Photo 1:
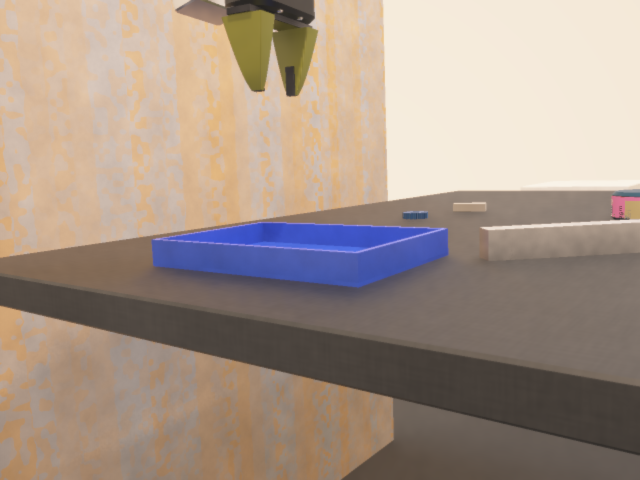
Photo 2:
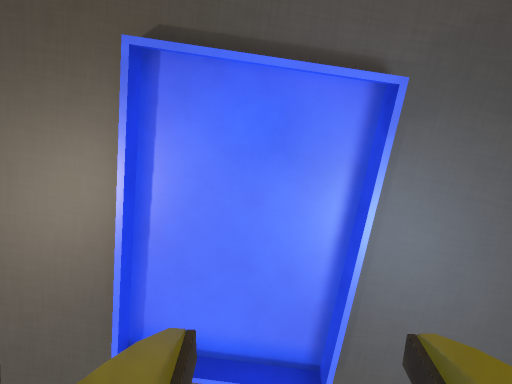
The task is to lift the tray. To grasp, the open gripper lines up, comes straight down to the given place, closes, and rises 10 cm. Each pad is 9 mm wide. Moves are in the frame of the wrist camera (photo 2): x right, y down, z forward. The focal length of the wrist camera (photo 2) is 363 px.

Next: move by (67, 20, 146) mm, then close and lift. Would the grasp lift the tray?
Yes

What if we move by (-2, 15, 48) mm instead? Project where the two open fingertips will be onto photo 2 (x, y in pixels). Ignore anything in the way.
(212, 329) and (346, 332)

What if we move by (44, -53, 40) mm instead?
(339, 147) and (482, 149)

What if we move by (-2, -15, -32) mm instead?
(151, 336) and (478, 343)

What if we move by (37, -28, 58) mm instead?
(312, 215) and (437, 217)

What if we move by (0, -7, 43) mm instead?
(216, 274) and (354, 276)
